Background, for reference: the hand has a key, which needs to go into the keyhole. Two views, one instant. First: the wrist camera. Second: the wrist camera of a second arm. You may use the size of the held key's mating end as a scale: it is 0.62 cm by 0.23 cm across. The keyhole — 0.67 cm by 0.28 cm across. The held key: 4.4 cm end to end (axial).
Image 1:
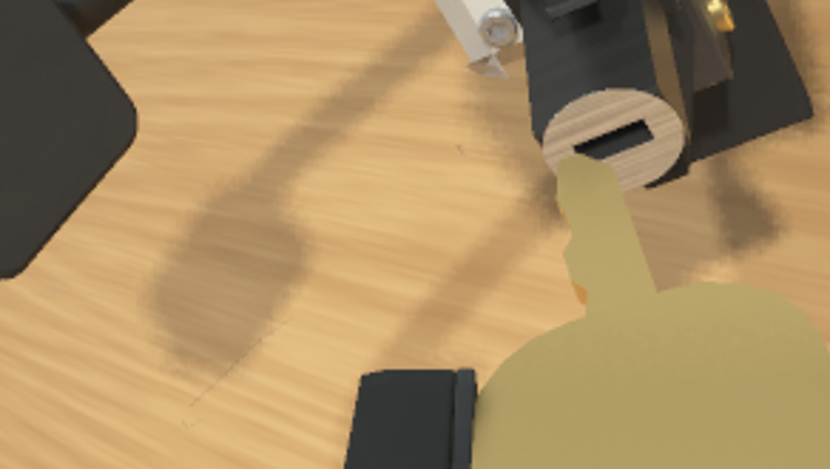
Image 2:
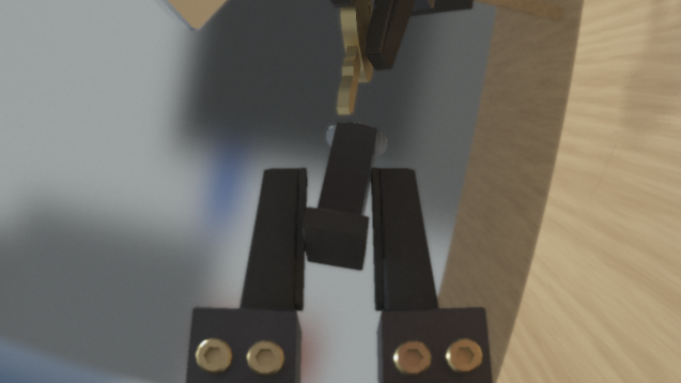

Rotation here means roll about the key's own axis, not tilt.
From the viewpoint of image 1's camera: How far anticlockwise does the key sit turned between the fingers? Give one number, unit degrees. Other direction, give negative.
15
